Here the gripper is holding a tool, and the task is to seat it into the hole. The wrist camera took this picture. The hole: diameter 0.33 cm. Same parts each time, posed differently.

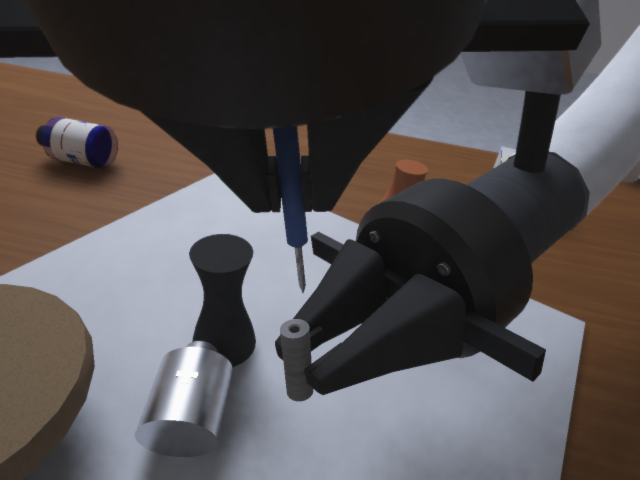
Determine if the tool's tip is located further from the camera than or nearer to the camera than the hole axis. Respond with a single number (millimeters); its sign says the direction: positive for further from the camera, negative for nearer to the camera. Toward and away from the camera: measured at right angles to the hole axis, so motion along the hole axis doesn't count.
9.1
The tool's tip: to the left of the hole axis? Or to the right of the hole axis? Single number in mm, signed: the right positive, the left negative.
3.7
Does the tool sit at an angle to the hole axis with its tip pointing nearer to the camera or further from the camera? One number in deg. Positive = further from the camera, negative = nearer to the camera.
5
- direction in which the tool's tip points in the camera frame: [0.06, 0.84, 0.53]

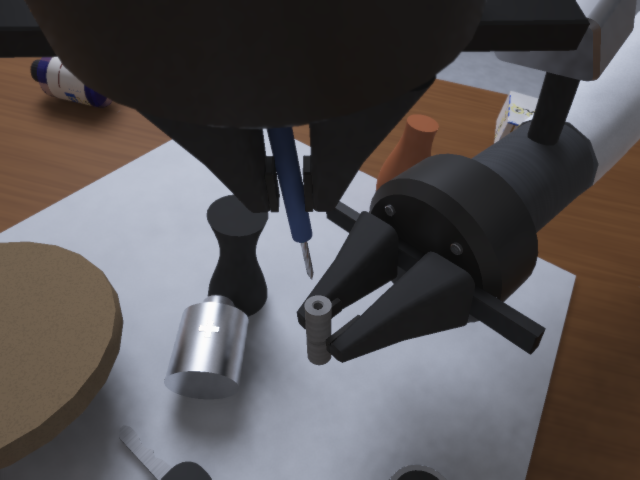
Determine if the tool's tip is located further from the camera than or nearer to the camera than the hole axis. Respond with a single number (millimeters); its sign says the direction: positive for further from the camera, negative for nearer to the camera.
3.9
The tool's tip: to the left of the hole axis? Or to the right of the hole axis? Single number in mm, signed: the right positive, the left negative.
-1.8
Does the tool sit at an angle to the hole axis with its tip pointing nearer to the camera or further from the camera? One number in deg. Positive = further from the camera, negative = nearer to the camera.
5
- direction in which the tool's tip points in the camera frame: [0.12, 0.73, 0.67]

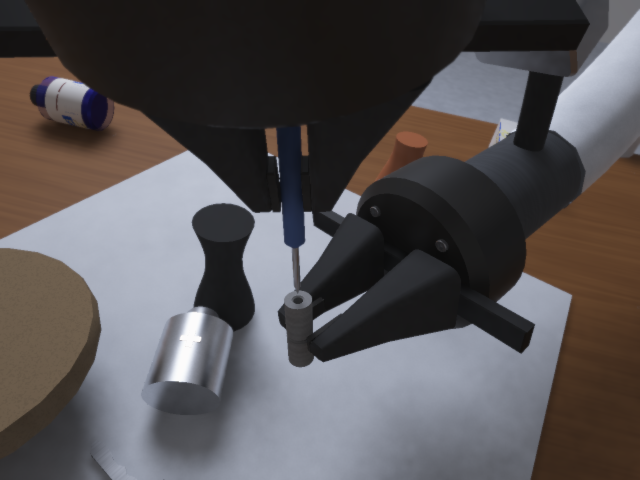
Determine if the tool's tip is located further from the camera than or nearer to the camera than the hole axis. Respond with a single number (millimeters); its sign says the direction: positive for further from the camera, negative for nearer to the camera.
0.0
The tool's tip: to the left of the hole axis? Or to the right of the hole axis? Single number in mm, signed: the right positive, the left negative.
0.0
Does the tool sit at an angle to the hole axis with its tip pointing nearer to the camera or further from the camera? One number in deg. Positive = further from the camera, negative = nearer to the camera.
0
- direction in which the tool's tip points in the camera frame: [0.01, 0.85, 0.53]

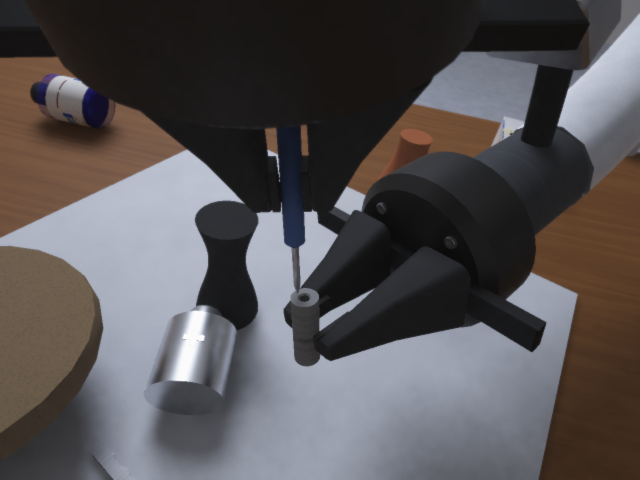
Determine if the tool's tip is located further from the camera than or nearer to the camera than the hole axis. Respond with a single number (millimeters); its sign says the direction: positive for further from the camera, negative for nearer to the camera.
2.0
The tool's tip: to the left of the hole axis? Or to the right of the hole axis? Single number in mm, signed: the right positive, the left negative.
-2.2
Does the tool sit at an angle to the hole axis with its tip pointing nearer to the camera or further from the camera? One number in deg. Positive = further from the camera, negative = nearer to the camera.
0
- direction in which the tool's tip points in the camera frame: [0.01, 0.85, 0.53]

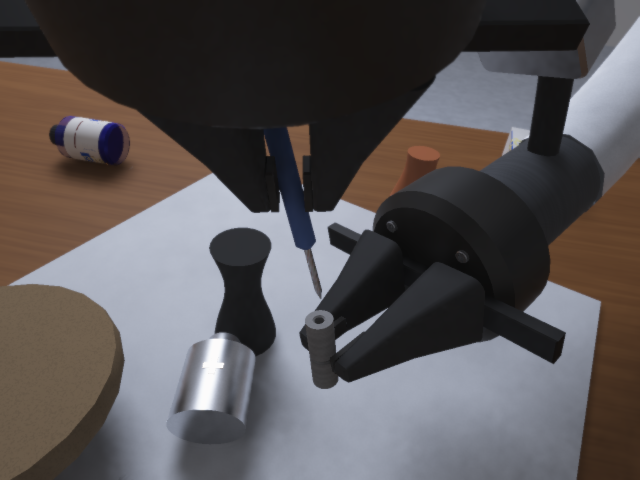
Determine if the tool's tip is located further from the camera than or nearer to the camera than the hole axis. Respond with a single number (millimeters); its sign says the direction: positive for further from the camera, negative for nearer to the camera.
0.8
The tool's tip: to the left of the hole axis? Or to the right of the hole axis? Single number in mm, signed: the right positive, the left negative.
1.3
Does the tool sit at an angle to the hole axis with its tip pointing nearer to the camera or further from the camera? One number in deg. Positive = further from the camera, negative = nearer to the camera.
-4
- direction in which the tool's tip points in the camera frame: [0.22, 0.88, 0.42]

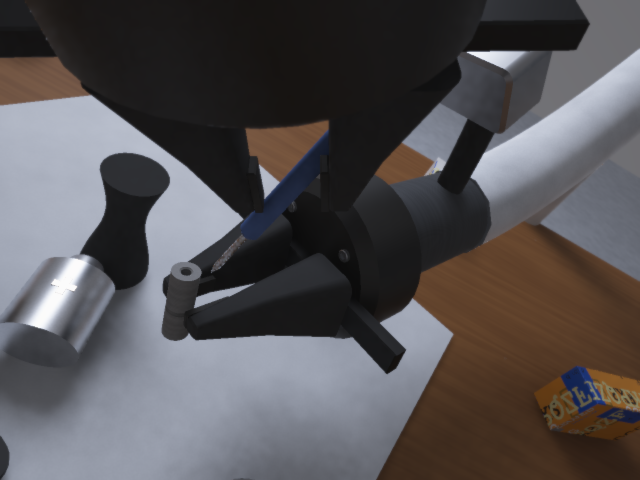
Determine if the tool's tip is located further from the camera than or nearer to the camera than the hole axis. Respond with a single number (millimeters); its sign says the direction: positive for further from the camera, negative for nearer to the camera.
-0.9
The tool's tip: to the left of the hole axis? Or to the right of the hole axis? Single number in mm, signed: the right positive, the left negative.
7.7
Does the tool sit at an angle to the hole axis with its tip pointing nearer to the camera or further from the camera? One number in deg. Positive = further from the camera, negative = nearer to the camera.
3
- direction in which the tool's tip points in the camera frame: [-0.66, 0.63, 0.41]

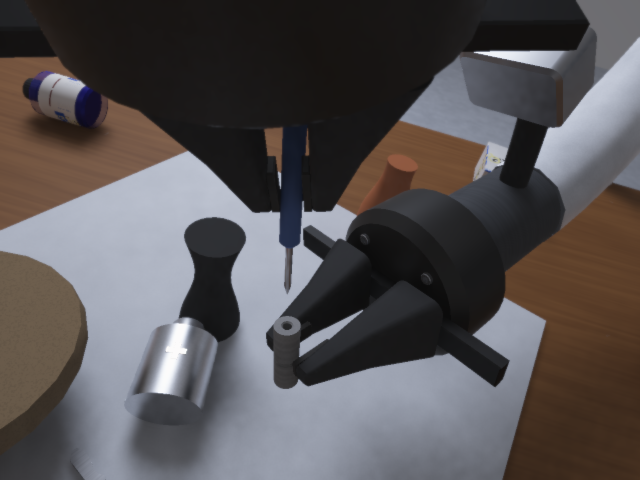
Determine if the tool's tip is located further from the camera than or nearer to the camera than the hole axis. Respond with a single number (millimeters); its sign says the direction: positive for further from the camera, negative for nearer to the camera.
0.0
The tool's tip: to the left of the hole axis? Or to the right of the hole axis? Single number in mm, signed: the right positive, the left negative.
-0.2
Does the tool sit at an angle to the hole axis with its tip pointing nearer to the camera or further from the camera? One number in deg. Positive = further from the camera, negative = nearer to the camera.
-1
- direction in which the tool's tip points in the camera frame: [-0.08, 0.85, 0.52]
